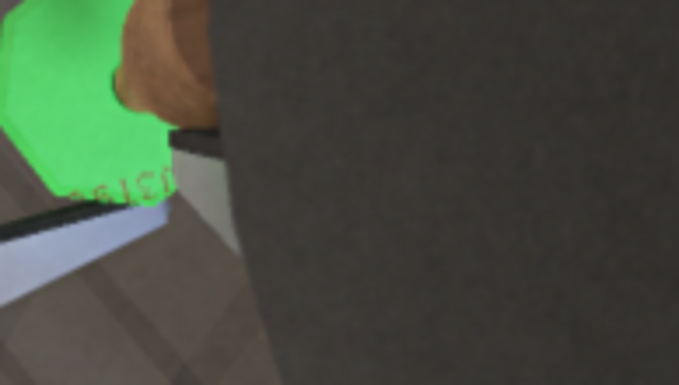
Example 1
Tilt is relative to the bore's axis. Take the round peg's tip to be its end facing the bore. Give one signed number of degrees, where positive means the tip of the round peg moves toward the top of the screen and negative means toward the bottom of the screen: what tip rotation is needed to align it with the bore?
8
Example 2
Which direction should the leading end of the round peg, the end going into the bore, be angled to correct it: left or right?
right
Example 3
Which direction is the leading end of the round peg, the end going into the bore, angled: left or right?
left
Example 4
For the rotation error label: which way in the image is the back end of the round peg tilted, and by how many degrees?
Right, 6°
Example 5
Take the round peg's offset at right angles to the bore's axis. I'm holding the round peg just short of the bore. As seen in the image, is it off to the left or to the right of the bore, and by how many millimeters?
To the left, 1.7 mm
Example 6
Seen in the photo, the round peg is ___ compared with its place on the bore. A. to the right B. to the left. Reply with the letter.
B
